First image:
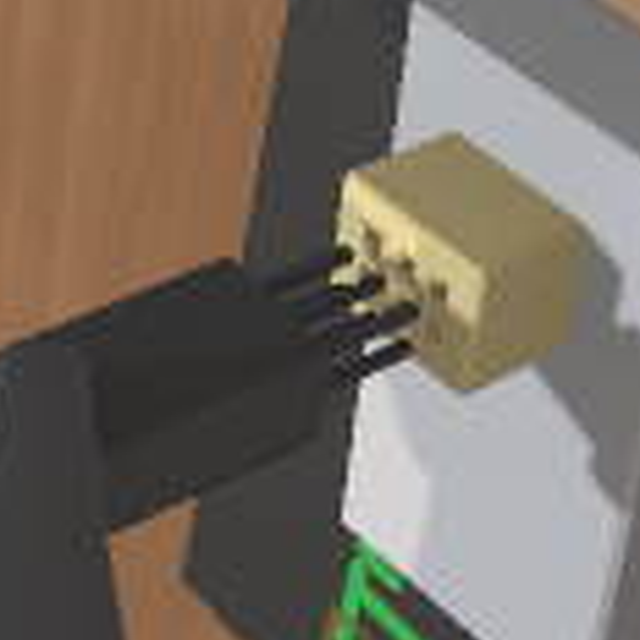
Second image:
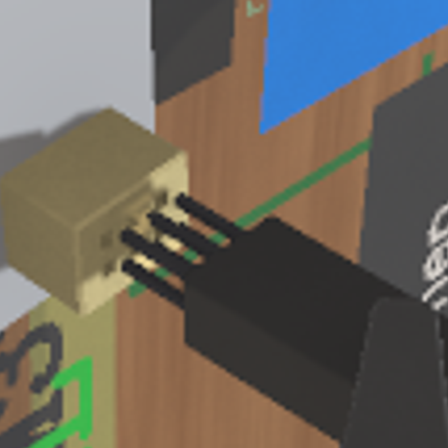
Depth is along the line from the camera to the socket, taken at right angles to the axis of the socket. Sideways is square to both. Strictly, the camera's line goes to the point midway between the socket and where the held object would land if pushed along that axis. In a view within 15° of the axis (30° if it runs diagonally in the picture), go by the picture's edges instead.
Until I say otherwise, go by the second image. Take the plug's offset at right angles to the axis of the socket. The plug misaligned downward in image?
No
